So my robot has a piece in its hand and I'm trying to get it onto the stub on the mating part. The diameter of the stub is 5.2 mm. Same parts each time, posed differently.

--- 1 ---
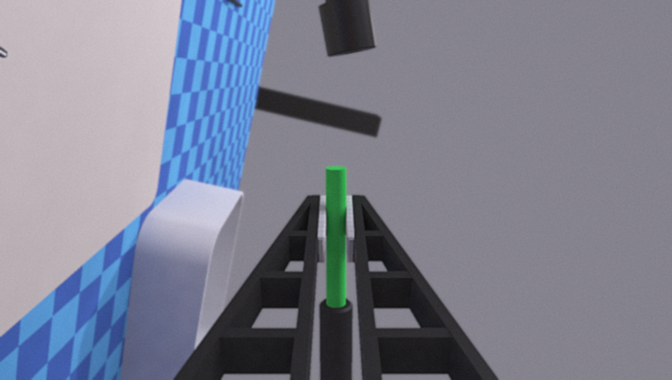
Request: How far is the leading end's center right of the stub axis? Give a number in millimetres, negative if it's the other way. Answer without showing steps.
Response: 3.8
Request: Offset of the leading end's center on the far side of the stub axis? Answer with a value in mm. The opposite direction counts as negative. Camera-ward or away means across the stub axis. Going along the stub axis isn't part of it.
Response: 1.3
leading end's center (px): (352, 52)

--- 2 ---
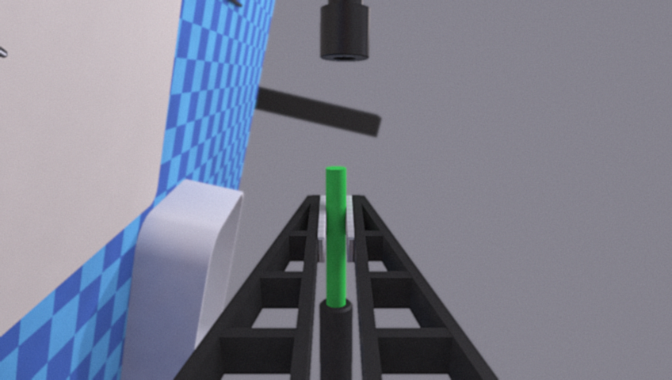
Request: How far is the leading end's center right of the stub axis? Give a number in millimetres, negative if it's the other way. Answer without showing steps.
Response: 2.1
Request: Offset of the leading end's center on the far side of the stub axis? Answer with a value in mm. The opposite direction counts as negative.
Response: 2.4
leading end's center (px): (344, 58)

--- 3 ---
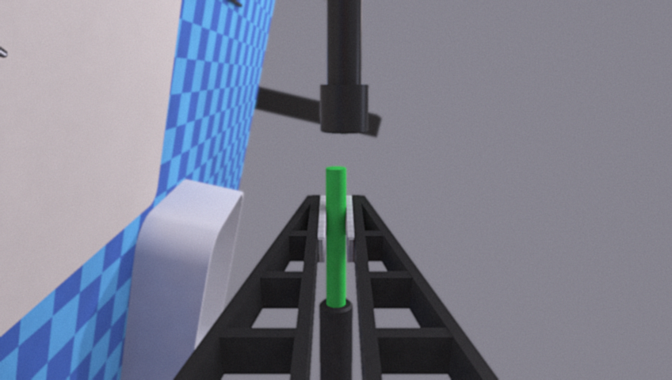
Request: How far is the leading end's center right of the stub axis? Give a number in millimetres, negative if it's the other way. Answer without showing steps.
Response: 2.0
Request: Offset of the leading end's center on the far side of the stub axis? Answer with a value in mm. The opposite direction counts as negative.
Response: 2.4
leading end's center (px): (344, 131)

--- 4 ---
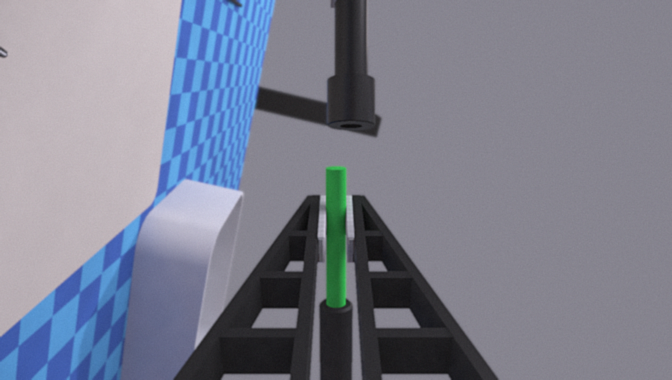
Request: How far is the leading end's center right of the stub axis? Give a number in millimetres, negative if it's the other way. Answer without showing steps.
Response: 3.7
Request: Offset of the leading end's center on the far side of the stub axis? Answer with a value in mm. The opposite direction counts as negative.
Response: 1.2
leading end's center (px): (351, 126)

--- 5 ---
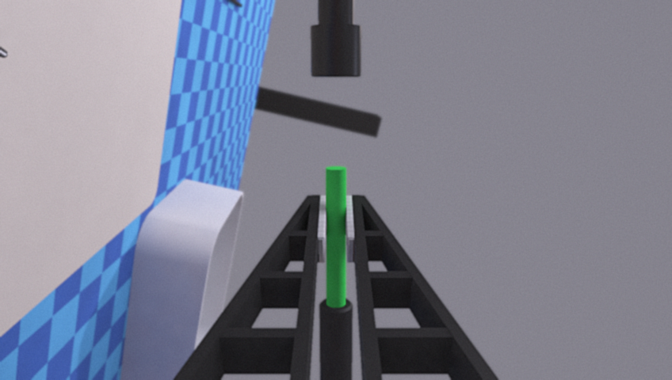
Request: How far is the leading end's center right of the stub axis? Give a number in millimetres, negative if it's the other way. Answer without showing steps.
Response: 0.0
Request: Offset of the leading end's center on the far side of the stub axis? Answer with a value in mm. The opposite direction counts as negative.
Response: 0.0
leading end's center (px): (335, 76)

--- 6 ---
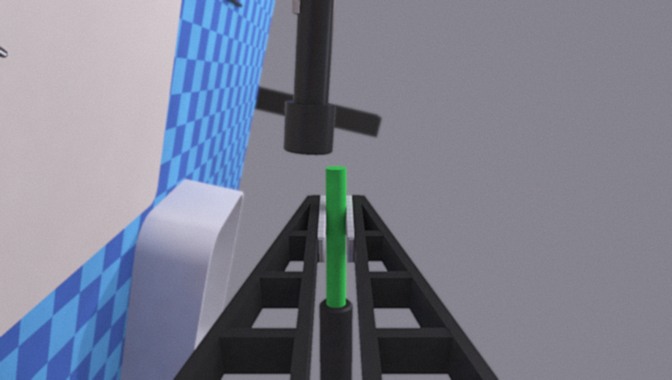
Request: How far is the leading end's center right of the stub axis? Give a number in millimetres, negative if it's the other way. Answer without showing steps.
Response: -6.9
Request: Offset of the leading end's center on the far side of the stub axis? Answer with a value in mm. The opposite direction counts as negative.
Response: -2.2
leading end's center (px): (308, 150)
